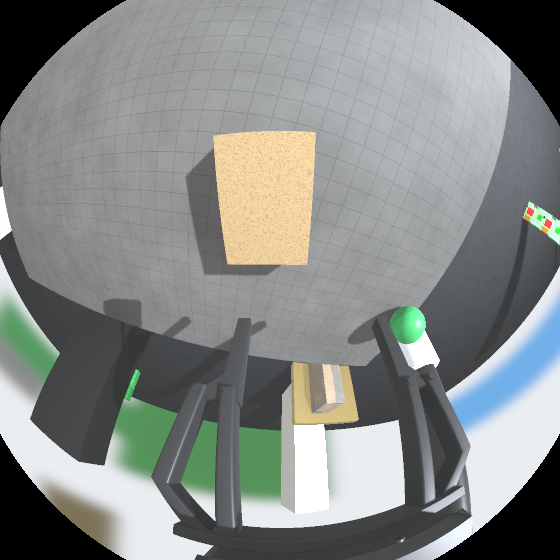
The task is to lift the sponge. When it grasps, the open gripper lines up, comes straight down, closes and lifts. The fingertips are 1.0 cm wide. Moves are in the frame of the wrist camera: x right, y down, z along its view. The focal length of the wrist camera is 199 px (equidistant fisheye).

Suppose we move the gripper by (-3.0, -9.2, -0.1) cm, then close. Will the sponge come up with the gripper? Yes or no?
Yes

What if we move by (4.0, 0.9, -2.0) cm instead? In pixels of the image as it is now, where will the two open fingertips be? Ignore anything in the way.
(321, 347) and (433, 336)

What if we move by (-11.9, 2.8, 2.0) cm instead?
(130, 340) and (207, 353)
